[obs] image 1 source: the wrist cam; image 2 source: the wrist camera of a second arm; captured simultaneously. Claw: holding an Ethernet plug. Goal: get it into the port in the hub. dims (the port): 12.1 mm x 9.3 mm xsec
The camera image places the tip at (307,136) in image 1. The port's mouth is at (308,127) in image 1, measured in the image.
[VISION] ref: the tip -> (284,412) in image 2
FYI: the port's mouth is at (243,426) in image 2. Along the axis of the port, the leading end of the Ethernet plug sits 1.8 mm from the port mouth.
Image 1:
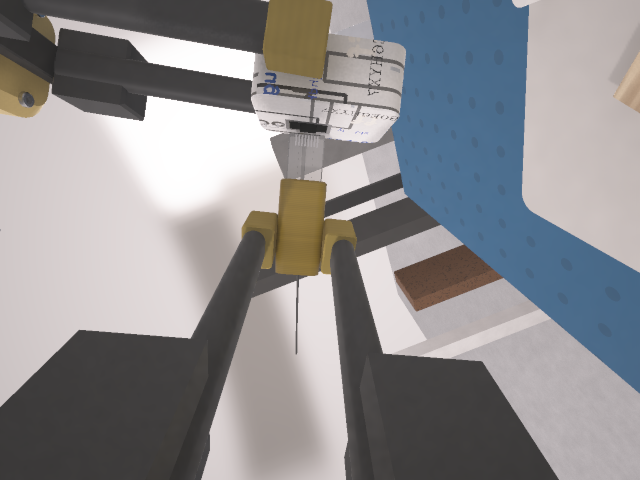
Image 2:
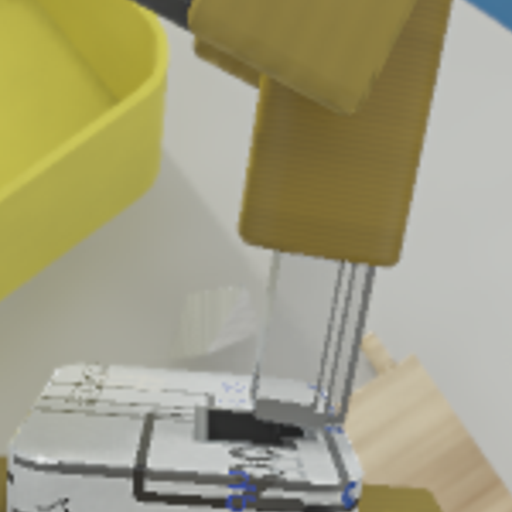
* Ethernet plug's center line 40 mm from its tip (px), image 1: (298,254)
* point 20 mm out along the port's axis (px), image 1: (302,189)
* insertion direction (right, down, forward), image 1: [0.10, -0.99, -0.02]
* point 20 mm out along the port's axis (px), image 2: (263,210)
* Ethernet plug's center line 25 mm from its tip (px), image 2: (334,136)
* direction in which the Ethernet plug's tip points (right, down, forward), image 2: [-0.15, 0.93, 0.32]
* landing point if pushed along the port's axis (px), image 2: (283,429)
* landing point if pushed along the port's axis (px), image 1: (307,130)
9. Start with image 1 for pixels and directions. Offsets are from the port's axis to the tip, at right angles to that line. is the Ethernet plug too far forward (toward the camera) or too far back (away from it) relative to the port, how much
too far back, 3.9 mm
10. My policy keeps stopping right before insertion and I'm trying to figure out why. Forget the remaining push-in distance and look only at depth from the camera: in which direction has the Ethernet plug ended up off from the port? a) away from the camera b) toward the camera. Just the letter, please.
a
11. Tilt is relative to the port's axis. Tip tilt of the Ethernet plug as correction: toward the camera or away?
As correction, the tip should be tilted 4° away from the camera.
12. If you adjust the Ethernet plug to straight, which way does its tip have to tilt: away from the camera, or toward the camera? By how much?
Away from the camera, 4 degrees
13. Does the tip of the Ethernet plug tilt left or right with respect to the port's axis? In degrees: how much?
left, 1°
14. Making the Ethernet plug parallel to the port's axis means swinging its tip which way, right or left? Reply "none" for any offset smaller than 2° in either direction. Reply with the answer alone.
none
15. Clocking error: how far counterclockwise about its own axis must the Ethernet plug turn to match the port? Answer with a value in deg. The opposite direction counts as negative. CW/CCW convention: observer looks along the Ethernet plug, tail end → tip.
0
